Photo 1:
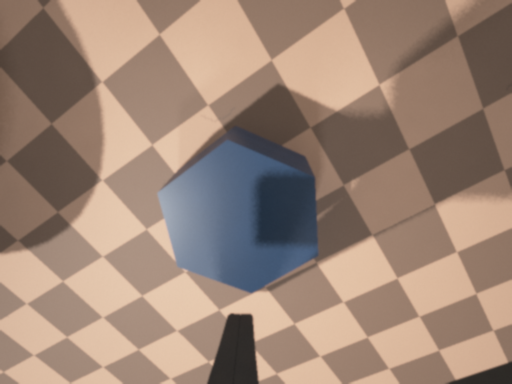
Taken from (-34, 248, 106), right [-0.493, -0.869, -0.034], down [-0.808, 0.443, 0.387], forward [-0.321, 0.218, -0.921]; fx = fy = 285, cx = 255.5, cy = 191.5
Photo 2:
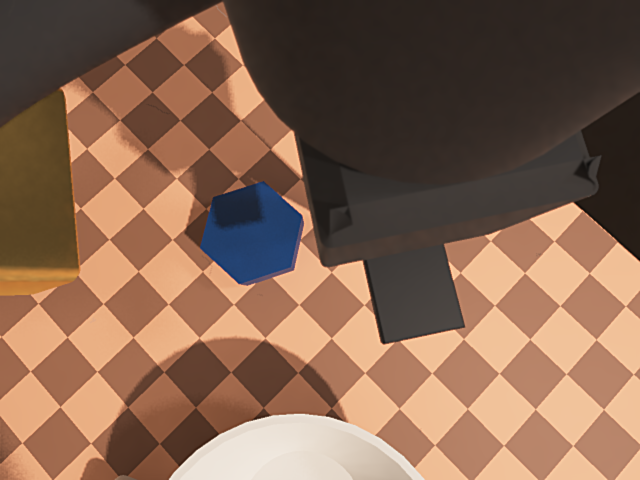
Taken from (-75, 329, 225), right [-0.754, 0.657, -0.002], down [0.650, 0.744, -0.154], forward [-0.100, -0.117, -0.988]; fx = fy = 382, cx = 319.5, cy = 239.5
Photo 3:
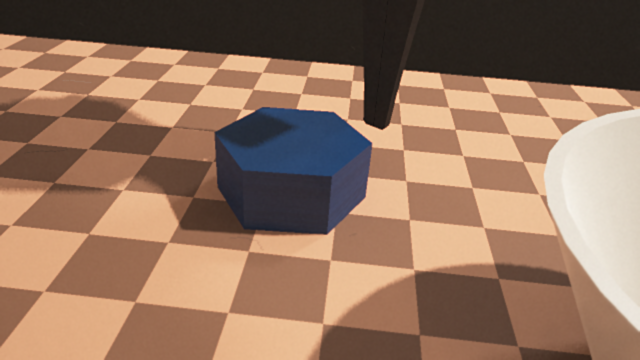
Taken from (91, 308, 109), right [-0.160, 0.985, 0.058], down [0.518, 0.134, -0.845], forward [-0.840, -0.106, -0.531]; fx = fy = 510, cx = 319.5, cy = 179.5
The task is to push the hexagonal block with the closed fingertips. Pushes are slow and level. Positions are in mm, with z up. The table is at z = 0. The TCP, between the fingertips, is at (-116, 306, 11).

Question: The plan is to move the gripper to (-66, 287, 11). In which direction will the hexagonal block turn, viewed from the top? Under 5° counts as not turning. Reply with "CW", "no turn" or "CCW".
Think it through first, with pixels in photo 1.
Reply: The push goes from (240, 316) to (215, 211).
In photo 1, it goes mostly up.
The center of mass is at (243, 209).
The push's line passes left of the center of mass.
Pushing up, left of the center of mass, turns it clockwise.
Answer: CW
